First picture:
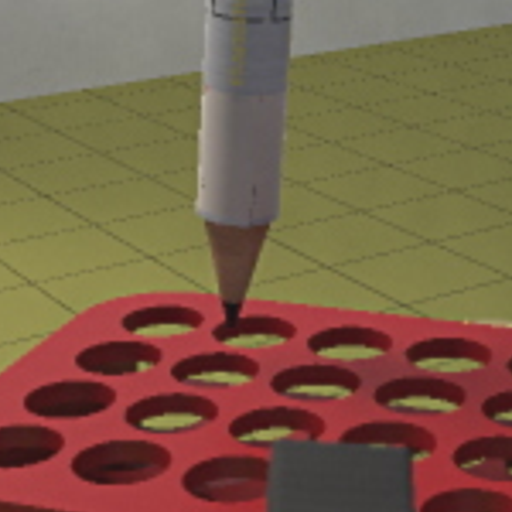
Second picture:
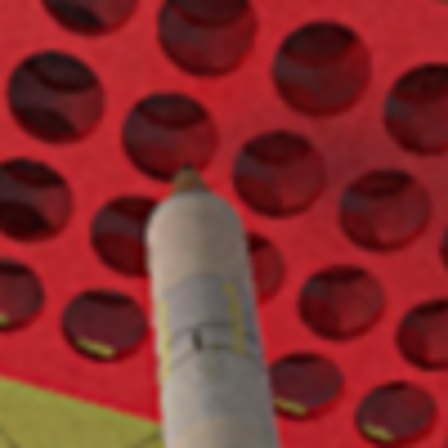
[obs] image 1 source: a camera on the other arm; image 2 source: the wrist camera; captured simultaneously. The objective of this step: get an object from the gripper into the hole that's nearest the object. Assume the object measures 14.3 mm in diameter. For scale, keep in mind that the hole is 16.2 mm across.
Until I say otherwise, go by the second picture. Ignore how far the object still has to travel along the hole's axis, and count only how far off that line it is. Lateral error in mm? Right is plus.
3.2 mm
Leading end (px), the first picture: [231, 326]
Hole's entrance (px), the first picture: [215, 369]
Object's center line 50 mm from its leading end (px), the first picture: [247, 50]
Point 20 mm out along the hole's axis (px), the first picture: [210, 265]
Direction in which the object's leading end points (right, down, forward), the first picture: [-0.08, 0.92, 0.39]
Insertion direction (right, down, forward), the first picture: [0.01, 0.92, 0.38]
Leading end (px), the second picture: [187, 166]
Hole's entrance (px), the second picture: [169, 138]
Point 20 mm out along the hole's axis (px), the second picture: [164, 198]
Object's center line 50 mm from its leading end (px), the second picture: [209, 342]
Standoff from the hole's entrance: 8.6 mm
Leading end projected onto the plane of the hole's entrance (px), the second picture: [189, 141]
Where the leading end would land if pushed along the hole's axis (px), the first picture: [232, 370]
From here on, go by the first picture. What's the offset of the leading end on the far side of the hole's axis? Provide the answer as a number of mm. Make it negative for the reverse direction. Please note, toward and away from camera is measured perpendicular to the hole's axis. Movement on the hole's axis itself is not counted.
-0.7
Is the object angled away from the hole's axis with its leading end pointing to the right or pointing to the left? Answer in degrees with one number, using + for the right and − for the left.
-5
